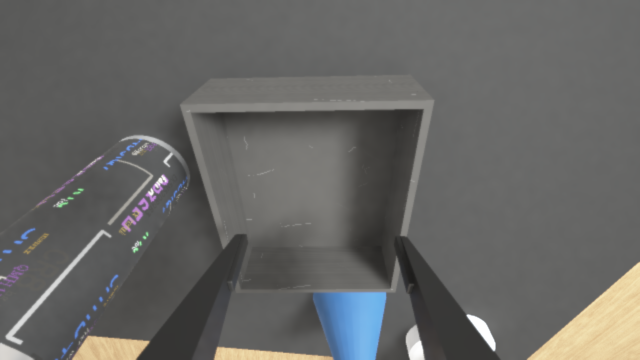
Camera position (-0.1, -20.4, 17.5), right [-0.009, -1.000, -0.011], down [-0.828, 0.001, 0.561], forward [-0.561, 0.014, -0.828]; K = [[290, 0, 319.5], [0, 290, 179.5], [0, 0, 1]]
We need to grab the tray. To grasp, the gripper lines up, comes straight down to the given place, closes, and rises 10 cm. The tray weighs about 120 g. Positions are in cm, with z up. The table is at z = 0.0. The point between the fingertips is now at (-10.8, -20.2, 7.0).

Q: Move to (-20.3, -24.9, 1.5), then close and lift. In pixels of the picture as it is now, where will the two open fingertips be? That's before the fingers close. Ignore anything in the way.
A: (334, 271) and (422, 272)

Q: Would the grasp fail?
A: Yes

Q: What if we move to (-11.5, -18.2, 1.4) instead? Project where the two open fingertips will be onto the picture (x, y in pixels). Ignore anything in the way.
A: (238, 184) and (347, 185)

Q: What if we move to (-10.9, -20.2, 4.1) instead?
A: (257, 203) and (383, 205)

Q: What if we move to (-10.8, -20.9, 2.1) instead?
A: (275, 182) and (390, 183)

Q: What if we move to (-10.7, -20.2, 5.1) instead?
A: (255, 211) and (387, 213)

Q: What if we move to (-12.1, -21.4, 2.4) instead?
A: (284, 201) and (396, 202)

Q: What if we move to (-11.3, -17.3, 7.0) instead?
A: (193, 244) and (336, 246)
